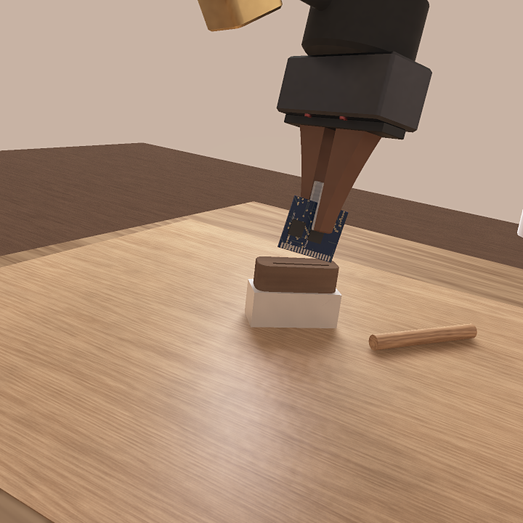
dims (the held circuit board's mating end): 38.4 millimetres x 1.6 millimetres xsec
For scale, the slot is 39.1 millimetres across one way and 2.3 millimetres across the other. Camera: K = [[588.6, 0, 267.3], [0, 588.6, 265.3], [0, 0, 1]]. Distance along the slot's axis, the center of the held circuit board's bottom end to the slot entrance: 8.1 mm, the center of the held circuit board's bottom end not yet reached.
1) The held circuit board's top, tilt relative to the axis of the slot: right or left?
Right
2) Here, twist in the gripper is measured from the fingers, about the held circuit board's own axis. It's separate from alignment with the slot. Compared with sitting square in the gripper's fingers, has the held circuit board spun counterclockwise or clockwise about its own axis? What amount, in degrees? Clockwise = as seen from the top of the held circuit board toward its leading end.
Clockwise, 23 degrees
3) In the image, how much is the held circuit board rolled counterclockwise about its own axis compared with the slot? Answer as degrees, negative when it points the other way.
-1
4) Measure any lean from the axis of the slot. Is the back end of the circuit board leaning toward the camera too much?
No
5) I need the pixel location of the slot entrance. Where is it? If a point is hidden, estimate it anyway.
[301, 264]
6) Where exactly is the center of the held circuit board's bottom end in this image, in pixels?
[304, 254]
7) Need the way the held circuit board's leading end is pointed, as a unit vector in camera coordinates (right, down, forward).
[-0.31, 0.94, 0.16]
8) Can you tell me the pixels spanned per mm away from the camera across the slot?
0.5
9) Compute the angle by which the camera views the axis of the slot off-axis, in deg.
72 degrees
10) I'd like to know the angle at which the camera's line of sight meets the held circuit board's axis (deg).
83 degrees
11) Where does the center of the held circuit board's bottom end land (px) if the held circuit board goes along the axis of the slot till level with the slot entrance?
[302, 266]
